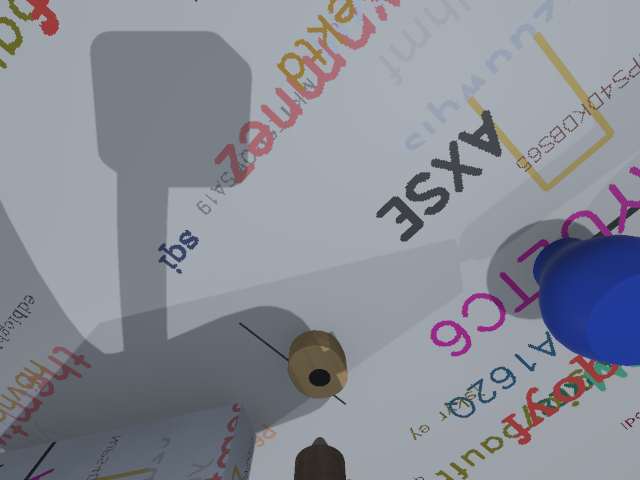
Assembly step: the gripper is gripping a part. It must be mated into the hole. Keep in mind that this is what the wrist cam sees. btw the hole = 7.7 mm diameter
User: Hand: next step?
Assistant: It's lined up and straight, so slide it straight in.
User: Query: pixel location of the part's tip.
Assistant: (319, 440)
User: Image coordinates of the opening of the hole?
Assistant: (319, 377)
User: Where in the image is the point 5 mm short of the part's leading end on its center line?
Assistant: (319, 456)
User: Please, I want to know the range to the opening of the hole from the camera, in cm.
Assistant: 14.1 cm
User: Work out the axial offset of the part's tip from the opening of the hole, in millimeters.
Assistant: 25.6 mm
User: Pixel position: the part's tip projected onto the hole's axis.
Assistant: (319, 440)
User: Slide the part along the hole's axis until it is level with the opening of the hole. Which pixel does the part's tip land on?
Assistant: (319, 377)
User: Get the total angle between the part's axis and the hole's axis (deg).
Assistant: 0.0°
